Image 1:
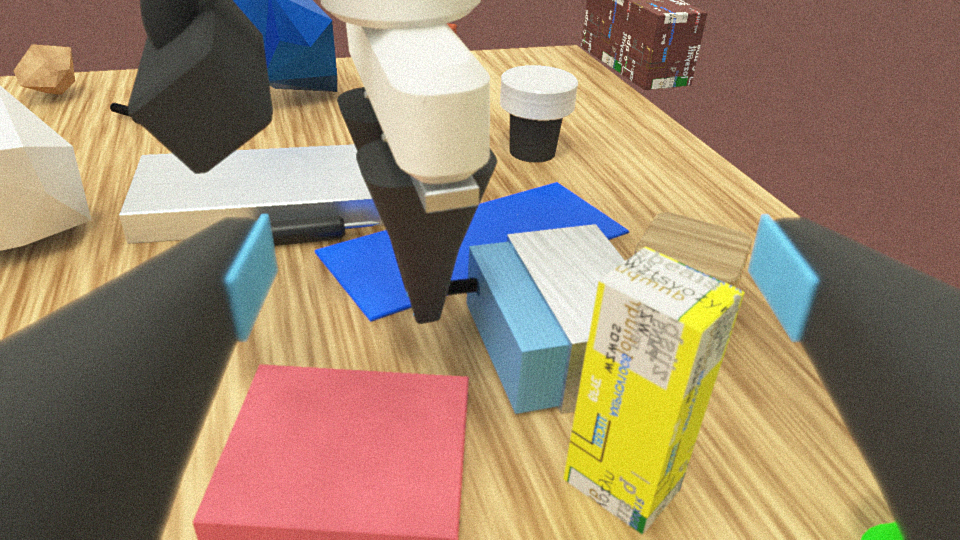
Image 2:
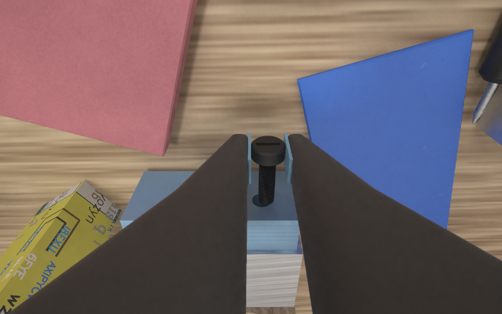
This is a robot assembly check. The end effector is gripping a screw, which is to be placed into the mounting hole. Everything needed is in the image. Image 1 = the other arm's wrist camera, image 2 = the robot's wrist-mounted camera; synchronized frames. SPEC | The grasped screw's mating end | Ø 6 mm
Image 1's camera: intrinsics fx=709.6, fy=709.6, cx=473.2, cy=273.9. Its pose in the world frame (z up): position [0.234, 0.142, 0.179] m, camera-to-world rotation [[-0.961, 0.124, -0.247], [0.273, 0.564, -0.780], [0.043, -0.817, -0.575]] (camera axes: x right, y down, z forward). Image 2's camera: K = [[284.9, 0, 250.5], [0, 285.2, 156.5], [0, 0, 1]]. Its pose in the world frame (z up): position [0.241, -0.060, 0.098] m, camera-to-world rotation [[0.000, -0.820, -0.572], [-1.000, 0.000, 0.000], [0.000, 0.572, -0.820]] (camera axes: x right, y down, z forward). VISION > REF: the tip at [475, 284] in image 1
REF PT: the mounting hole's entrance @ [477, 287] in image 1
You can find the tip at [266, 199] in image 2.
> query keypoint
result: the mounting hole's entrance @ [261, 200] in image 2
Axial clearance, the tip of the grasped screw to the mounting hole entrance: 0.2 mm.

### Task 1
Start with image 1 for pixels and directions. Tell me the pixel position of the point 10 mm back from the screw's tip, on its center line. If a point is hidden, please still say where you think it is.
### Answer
[450, 287]
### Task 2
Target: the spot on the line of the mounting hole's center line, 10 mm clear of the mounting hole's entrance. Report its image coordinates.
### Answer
[451, 290]
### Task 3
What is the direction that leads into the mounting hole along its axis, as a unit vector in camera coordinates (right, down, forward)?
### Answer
[0.96, -0.12, 0.25]
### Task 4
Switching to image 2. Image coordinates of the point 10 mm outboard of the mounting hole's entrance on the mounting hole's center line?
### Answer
[262, 179]
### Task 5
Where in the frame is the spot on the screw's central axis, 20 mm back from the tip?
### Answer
[267, 156]
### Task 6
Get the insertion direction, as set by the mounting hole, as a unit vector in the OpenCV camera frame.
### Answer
[0.00, 0.82, 0.57]
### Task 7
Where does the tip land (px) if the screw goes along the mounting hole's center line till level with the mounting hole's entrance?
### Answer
[266, 200]
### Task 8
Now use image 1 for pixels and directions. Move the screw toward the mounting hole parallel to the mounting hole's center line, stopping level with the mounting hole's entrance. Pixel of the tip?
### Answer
[476, 284]
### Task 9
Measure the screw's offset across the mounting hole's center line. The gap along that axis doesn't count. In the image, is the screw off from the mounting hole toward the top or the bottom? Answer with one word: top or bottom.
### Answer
top
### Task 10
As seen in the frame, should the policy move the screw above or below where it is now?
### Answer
Below
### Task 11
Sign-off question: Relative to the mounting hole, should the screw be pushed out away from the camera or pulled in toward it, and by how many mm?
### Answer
In toward the camera, 1.4 mm
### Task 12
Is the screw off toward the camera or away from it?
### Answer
away
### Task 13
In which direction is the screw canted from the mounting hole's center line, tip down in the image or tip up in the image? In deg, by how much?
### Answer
Down, 1°
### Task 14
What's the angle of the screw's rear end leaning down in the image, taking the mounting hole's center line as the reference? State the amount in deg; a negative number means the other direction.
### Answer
-1
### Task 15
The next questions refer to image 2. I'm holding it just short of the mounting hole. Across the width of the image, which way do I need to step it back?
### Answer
To the left.
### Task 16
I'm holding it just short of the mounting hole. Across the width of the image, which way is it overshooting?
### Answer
To the right.
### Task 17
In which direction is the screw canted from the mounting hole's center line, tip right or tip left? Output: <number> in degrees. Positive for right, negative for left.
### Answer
0
